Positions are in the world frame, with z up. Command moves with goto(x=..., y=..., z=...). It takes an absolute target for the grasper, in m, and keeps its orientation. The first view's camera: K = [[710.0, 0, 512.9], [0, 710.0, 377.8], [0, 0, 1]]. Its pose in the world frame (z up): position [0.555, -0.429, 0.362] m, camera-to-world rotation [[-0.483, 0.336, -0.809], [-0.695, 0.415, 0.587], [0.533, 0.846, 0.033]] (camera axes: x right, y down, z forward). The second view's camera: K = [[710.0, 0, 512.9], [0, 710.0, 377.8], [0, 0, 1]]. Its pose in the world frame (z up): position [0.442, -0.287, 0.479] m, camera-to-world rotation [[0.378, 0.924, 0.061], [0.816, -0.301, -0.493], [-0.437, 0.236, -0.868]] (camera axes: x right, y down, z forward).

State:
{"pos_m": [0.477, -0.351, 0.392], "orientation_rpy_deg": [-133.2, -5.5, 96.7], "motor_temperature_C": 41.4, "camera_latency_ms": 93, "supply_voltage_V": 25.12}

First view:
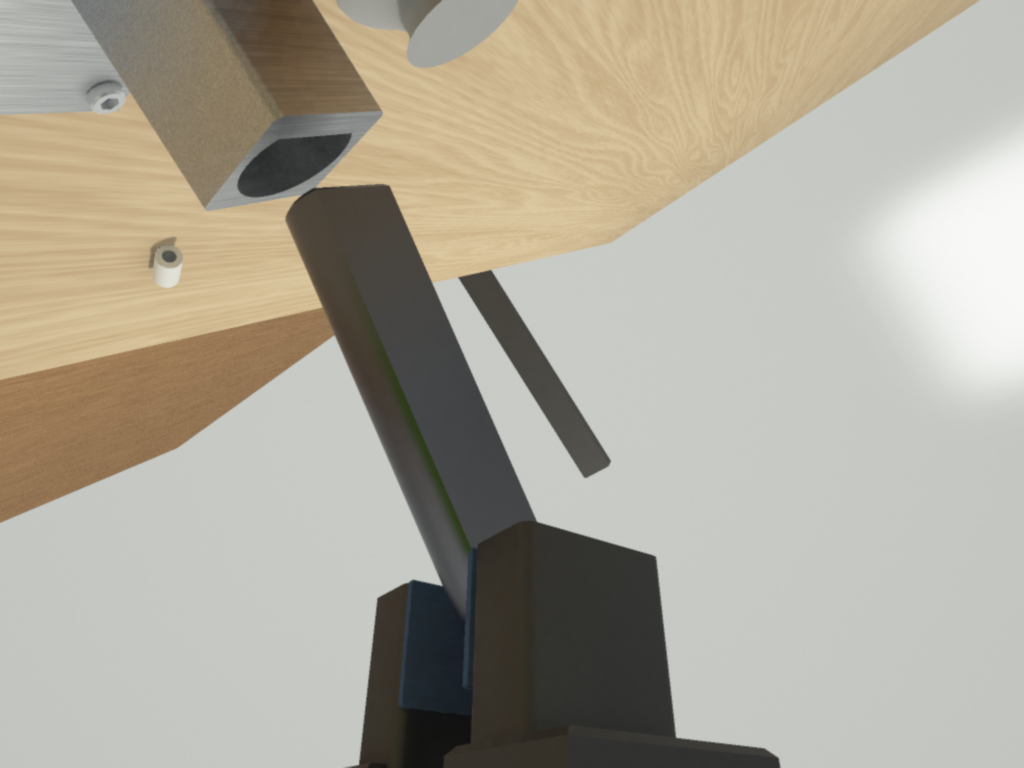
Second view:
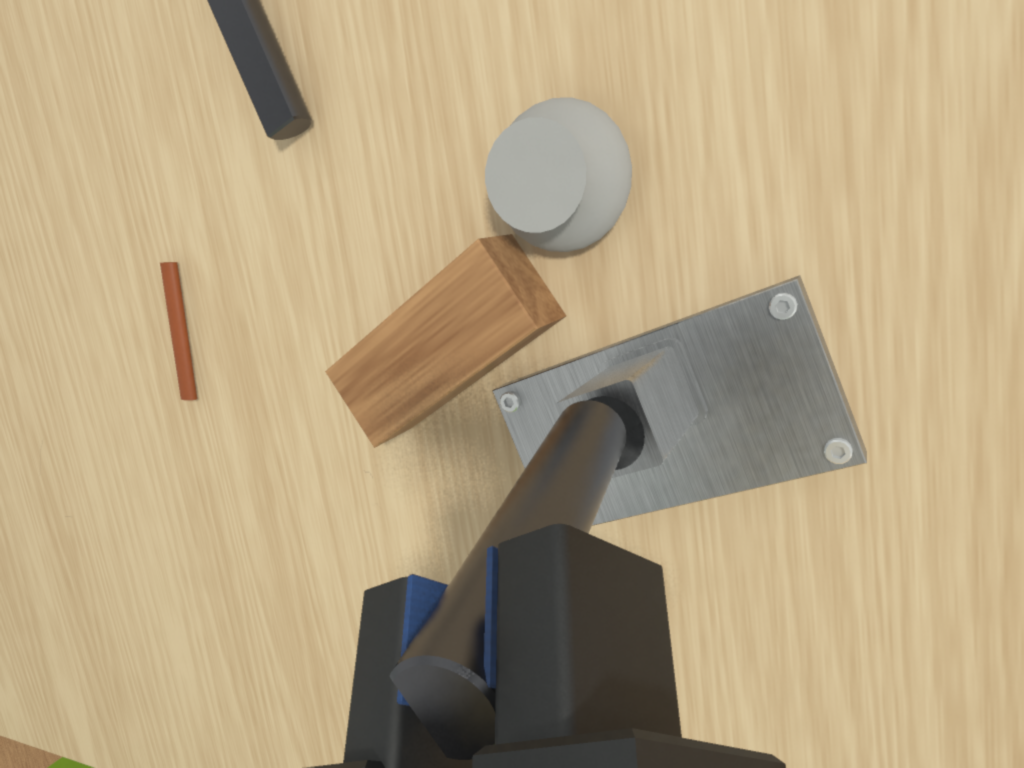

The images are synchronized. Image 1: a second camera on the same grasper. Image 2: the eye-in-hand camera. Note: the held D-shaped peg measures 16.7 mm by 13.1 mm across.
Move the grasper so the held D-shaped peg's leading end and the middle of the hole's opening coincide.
goto(x=0.480, y=-0.351, z=0.385)
